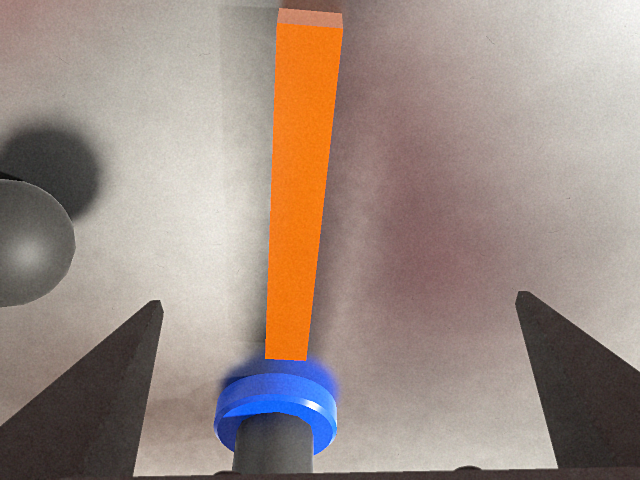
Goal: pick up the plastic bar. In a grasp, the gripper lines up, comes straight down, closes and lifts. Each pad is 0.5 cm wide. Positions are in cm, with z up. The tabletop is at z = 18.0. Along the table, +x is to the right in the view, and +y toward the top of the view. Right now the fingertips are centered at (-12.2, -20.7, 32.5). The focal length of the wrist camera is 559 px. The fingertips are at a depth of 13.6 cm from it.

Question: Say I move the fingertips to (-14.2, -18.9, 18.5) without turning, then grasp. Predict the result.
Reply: It's held firmly, and lifts cleanly.
